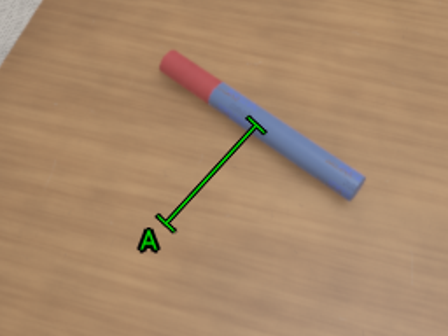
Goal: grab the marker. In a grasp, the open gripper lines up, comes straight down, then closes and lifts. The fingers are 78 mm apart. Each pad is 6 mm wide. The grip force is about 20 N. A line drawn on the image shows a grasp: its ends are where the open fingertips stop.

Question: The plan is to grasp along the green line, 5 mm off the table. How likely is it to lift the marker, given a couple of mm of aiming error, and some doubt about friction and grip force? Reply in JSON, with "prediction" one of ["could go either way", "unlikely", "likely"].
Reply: {"prediction": "unlikely"}
